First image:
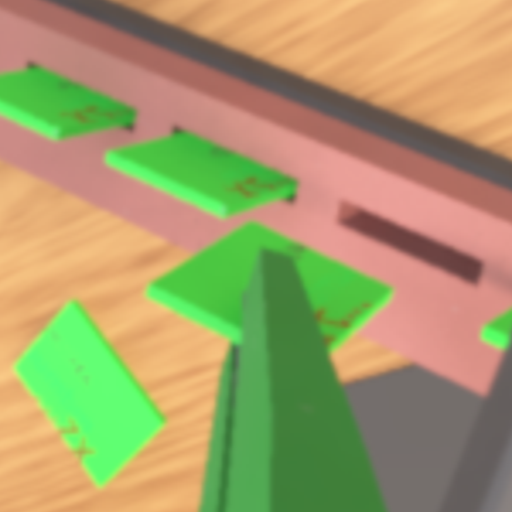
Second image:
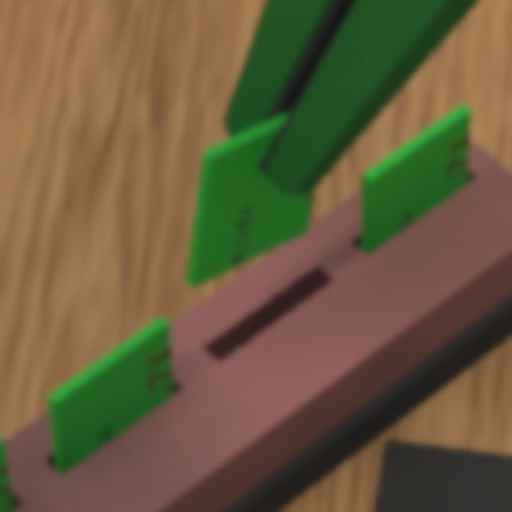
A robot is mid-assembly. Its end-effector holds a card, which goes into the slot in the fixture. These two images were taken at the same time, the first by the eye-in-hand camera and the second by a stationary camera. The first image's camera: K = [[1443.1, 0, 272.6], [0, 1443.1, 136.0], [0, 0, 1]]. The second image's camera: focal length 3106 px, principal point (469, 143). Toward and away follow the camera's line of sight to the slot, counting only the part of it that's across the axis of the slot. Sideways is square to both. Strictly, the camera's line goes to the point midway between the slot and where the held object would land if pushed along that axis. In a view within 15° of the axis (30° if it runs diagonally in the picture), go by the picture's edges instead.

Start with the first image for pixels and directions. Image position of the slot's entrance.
(406, 241)
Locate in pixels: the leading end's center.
(320, 258)
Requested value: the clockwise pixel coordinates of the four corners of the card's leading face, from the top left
(251, 218), (395, 287), (390, 299), (247, 231)
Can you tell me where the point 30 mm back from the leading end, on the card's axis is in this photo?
(231, 325)
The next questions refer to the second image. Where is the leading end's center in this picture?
(247, 256)
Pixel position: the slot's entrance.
(268, 312)
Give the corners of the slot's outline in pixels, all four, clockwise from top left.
(203, 346), (317, 264), (333, 279), (219, 361)
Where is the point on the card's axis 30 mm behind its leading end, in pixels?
(266, 134)
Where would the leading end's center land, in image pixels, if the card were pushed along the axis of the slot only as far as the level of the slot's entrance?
(249, 325)
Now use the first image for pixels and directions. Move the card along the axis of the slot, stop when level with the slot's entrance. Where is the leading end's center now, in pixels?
(383, 230)
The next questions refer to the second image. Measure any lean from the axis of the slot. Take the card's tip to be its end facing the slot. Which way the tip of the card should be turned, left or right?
It should be turned to the right.
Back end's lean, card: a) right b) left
a
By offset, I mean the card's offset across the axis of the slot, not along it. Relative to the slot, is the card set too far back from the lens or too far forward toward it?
Too far forward toward the lens, 3 mm.
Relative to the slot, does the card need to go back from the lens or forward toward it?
Back from the lens, 3 mm.
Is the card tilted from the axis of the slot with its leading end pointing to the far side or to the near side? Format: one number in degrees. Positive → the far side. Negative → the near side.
-5
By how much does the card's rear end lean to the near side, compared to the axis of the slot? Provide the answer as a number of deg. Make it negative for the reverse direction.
-5
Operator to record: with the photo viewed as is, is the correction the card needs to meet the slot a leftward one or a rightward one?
Rightward
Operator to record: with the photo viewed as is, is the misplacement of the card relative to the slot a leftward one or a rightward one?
Leftward
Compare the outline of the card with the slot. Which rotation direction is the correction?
Counterclockwise
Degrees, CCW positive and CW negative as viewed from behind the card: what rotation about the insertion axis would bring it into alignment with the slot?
5°
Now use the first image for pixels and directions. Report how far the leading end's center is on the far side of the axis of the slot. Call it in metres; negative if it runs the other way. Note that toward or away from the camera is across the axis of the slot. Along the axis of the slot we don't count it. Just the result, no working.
0.003
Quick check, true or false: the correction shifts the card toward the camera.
True
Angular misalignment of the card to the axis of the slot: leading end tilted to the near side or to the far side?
Far side
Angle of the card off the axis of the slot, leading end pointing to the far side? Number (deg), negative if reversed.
6
